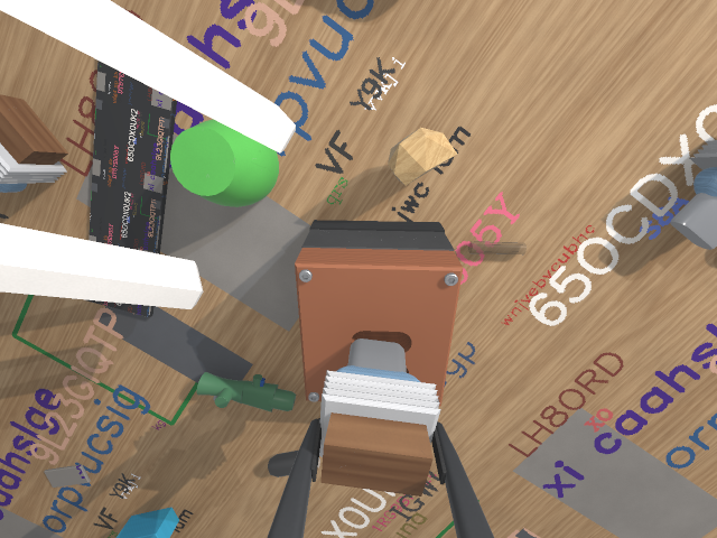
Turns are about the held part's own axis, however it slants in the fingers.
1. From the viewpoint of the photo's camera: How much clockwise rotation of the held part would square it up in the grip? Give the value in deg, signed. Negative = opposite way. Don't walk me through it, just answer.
-5
